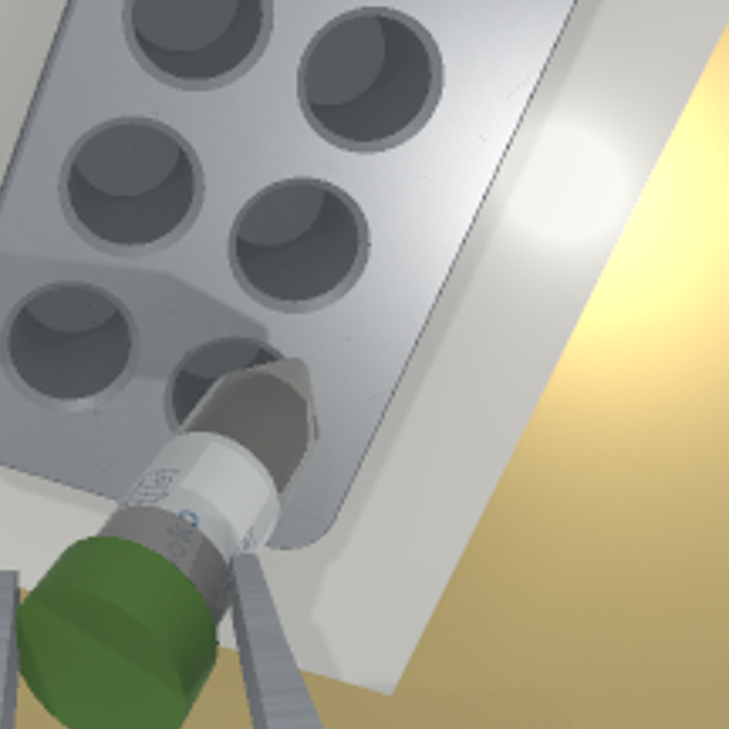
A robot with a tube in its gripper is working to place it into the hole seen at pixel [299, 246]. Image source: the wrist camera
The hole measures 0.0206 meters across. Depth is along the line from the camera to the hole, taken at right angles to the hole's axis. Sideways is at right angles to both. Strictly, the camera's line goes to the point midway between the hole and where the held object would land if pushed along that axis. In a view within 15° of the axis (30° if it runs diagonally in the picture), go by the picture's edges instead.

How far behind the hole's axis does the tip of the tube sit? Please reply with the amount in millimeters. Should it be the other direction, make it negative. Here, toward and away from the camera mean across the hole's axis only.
15.9
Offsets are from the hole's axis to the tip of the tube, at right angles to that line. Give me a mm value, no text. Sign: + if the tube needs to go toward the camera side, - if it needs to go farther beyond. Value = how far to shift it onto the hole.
15.9
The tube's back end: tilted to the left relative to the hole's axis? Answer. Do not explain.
yes
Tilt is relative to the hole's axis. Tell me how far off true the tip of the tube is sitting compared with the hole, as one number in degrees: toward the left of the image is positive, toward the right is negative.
-29°
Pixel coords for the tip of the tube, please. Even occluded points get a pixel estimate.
(296, 370)
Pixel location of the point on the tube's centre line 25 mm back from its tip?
(239, 455)
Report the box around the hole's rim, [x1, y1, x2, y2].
[237, 186, 360, 304]
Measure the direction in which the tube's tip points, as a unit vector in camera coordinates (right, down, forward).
[0.44, -0.33, 0.84]
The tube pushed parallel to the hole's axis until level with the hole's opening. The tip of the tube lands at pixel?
(287, 349)
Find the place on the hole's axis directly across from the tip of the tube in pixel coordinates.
(308, 263)
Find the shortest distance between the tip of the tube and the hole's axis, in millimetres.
18.3
